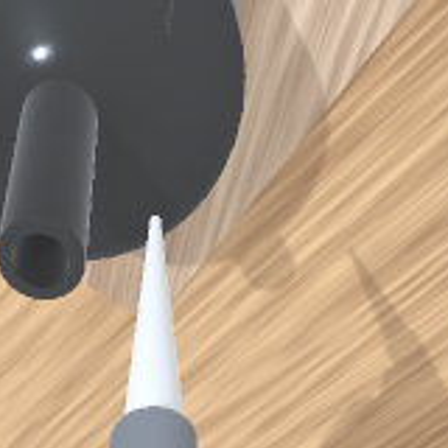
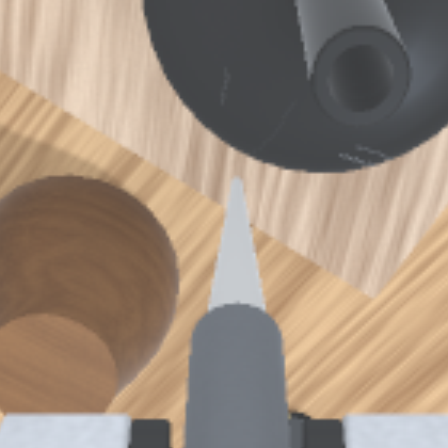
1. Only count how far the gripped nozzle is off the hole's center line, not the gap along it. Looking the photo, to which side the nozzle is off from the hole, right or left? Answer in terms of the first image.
Right
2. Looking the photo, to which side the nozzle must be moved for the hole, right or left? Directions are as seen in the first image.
Left
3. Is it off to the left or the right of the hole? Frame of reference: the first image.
right
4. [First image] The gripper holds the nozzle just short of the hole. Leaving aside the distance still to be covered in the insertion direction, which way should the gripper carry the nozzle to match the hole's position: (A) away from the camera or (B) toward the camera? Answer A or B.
A
